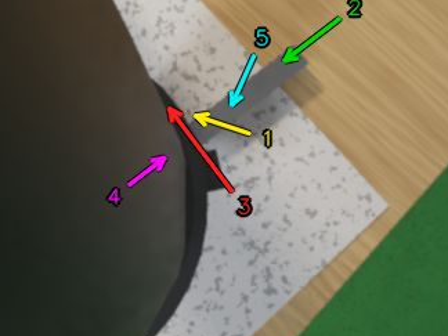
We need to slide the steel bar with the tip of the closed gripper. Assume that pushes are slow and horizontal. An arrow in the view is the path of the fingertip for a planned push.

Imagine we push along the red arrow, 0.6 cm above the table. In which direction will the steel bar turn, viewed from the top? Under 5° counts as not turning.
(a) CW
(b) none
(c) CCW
a
